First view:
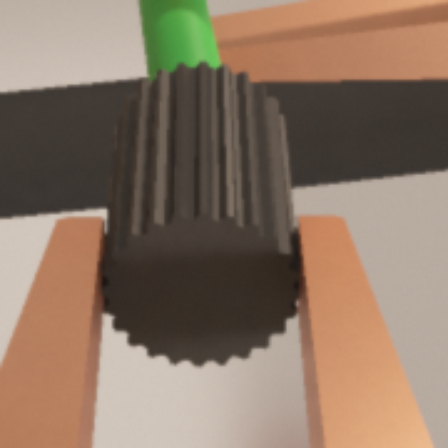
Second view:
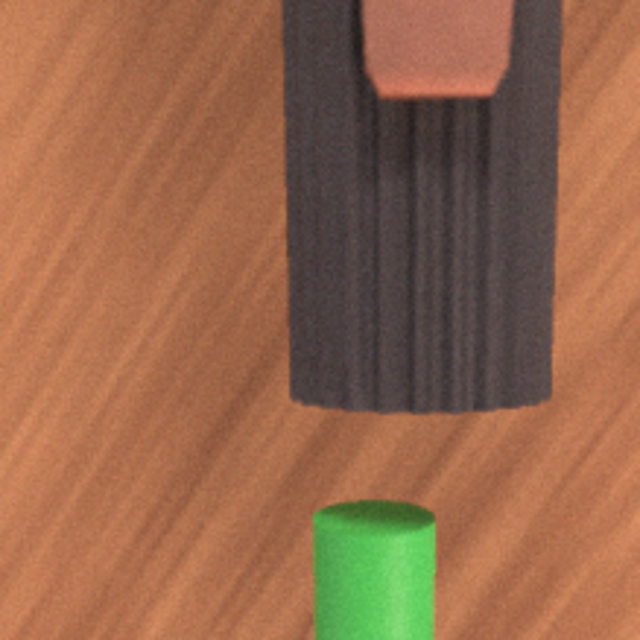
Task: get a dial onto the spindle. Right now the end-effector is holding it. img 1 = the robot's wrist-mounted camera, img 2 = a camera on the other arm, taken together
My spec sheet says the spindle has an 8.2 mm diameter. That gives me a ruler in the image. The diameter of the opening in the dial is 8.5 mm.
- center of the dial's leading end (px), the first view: x=200, y=134
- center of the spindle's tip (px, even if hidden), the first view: x=191, y=114
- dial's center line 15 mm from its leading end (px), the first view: x=200, y=228
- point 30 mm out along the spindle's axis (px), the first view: x=224, y=302
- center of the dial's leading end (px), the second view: x=420, y=396
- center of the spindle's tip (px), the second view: x=374, y=517
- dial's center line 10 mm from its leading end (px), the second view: x=421, y=236
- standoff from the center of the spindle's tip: 8 mm
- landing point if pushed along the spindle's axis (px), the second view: x=418, y=518
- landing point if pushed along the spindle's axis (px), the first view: x=192, y=90

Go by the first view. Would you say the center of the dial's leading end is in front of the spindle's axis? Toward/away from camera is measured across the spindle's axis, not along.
yes

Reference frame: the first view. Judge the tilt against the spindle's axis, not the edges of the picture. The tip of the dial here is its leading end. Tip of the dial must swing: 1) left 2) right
1

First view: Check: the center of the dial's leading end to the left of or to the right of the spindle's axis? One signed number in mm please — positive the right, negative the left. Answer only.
1

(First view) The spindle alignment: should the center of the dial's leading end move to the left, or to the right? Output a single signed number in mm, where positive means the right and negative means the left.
-1

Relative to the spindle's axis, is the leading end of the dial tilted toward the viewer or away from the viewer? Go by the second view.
toward
